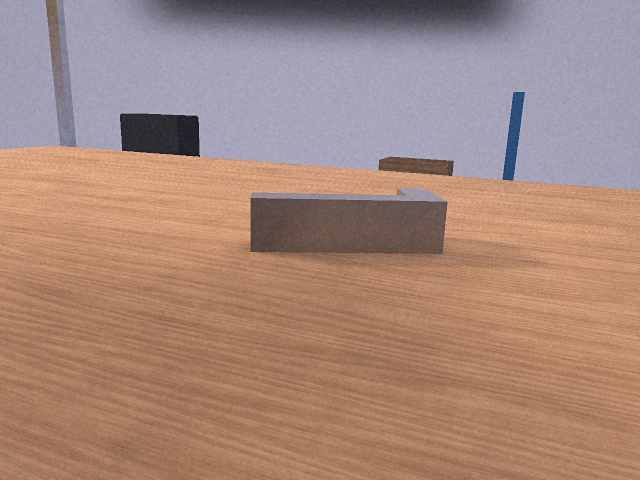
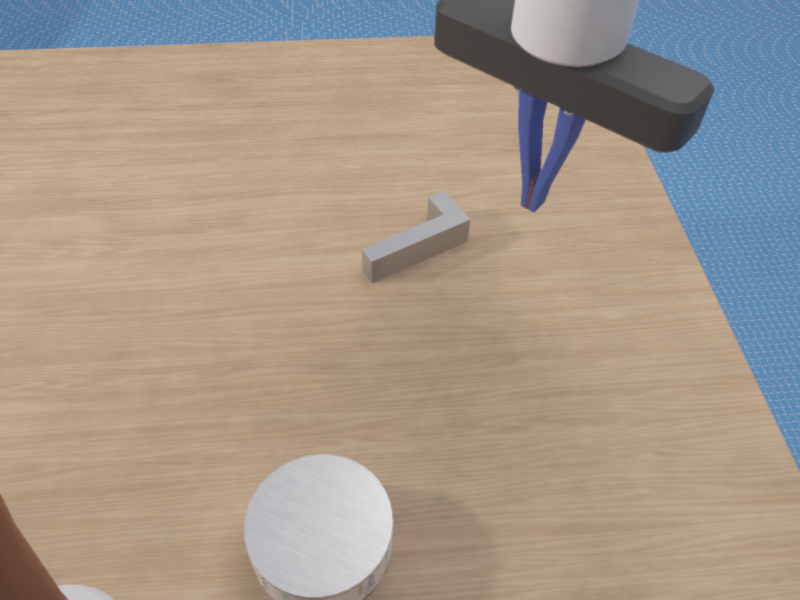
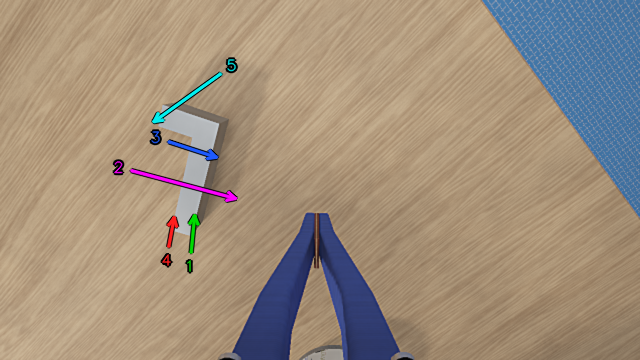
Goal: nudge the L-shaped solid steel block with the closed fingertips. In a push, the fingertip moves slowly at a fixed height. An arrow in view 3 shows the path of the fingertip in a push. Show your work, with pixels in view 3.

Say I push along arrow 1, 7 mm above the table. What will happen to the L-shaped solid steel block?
Center of mass: [197, 163]
Path: [191, 252] to [194, 215]
The line of the push goes through the center of mass.
That leaves almost no lever to turn it.
Answer: It slides along with almost no turn.
